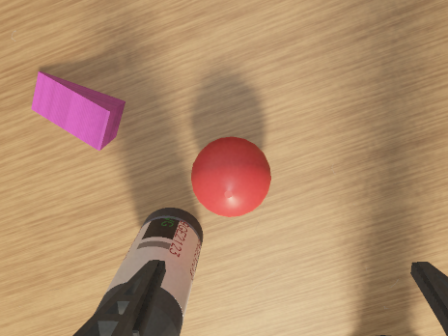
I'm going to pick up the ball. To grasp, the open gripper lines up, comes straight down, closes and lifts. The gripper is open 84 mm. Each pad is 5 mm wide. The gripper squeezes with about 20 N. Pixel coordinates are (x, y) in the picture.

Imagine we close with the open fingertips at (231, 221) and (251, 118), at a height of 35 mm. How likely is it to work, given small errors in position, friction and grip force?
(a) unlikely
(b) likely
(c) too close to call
b
